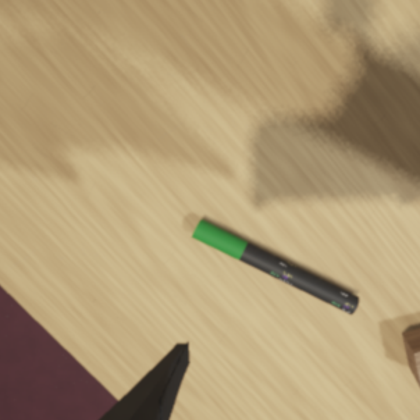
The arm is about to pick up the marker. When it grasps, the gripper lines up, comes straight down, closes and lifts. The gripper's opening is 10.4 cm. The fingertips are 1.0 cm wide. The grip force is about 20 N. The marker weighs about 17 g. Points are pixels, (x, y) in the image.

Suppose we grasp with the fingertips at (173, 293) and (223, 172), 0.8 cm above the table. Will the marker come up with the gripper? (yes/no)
yes
